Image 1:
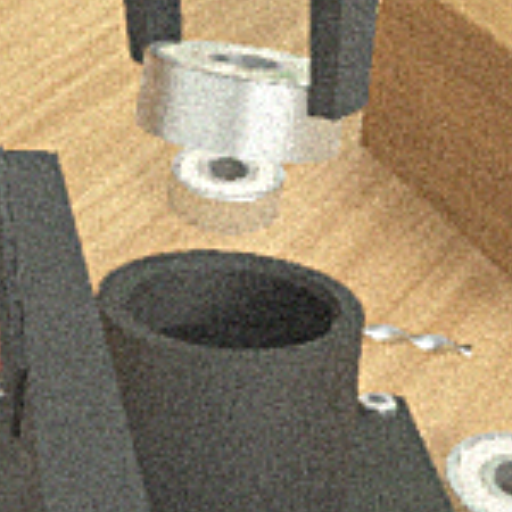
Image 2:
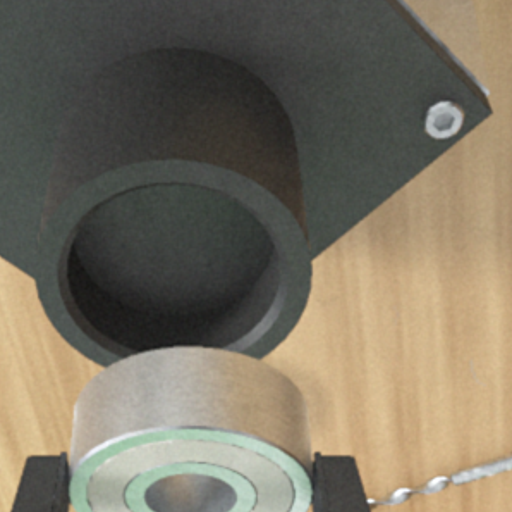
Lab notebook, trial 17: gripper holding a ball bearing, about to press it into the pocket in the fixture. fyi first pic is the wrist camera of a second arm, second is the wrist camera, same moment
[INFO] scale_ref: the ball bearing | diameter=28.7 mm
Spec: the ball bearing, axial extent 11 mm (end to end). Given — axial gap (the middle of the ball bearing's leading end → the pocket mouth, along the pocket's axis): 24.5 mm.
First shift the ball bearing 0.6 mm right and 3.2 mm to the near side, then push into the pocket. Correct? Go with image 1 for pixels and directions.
No. Tilt the ball bearing's back end 6° left and 6° to the near side, pivoting on its leading end. Then make that move, and guide it straight in.
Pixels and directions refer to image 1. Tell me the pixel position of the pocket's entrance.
(228, 300)
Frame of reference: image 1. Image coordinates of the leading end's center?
(234, 134)
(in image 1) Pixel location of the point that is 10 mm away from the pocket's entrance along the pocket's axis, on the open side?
(232, 237)
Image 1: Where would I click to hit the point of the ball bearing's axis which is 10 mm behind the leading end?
(246, 66)
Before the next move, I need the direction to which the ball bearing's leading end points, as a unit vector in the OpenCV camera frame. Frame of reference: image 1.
[-0.11, 0.96, 0.24]
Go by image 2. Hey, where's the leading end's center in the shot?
(191, 422)
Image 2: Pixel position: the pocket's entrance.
(173, 283)
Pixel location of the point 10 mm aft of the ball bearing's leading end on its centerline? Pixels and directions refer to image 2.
(190, 492)
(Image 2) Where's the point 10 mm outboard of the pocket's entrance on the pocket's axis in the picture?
(172, 331)
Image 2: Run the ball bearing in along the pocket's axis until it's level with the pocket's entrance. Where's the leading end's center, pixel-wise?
(192, 294)
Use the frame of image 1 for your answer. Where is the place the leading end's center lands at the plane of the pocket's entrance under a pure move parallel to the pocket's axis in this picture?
(224, 291)
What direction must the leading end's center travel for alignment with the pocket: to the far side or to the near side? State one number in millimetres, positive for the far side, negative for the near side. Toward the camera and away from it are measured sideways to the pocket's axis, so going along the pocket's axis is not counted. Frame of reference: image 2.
-2.0
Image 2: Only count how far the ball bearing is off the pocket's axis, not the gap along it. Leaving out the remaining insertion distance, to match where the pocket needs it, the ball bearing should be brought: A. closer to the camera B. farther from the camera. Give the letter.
A
